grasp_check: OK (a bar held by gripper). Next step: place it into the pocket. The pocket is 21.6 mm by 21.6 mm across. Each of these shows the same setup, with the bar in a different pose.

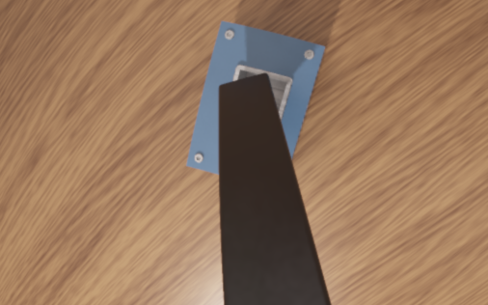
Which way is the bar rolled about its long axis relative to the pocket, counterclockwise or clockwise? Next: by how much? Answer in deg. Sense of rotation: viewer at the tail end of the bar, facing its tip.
28 degrees counterclockwise
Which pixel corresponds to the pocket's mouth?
(257, 98)

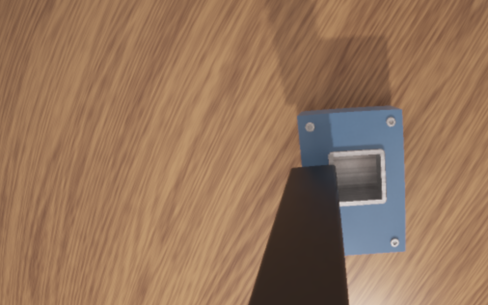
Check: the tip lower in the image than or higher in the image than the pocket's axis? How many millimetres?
3 mm lower
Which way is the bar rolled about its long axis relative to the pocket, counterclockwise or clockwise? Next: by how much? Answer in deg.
0 degrees
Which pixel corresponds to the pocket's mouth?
(358, 178)

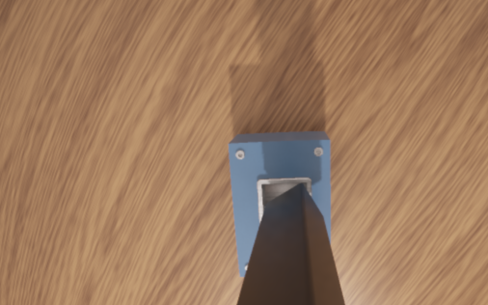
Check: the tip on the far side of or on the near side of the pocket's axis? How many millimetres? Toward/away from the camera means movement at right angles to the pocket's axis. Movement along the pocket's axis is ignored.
0 mm
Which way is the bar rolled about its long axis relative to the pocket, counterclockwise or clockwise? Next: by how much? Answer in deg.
30 degrees counterclockwise
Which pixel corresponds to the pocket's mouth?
(285, 205)

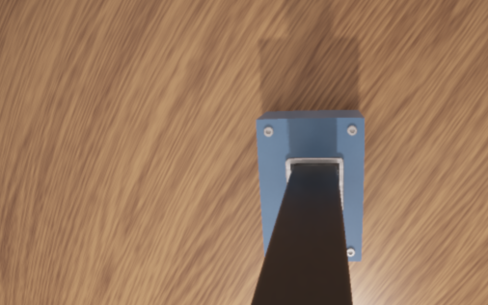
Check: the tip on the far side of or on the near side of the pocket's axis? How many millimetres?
0 mm
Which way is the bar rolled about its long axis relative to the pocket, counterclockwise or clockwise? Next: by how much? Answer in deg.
0 degrees
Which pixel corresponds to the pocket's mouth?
(315, 186)
